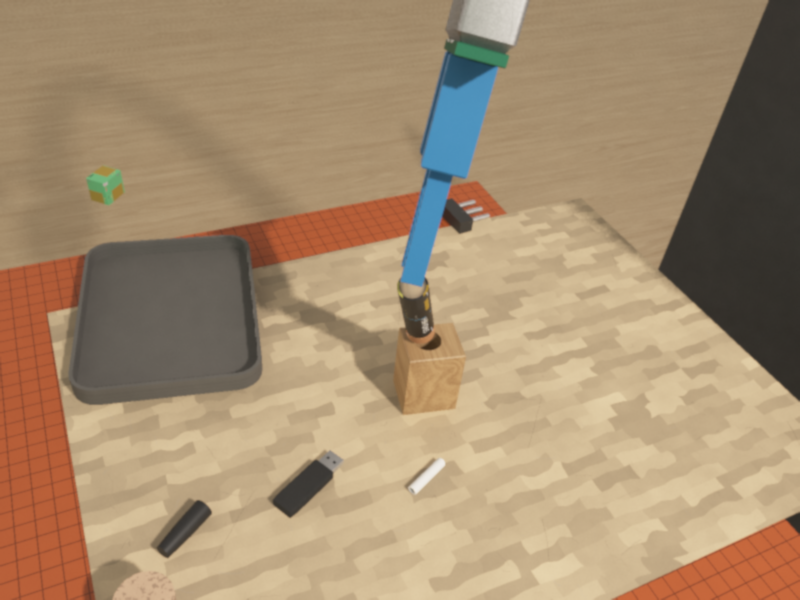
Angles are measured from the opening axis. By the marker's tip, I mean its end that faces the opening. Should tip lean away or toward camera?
toward
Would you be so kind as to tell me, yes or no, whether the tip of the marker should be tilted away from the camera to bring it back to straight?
No
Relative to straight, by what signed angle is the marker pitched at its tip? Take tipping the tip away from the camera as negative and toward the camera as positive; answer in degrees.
-22.7°
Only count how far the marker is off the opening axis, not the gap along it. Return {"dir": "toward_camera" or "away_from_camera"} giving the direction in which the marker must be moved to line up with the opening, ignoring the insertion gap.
{"dir": "toward_camera"}
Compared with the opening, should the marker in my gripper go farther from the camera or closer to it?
It should go closer to the camera.
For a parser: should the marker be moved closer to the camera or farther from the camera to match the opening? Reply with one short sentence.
It should be moved closer to the camera.
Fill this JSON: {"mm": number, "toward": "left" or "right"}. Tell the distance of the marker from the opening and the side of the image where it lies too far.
{"mm": 5, "toward": "left"}
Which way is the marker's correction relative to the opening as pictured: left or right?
Right
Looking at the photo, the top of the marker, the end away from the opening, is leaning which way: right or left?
left
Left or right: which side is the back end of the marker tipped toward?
Left
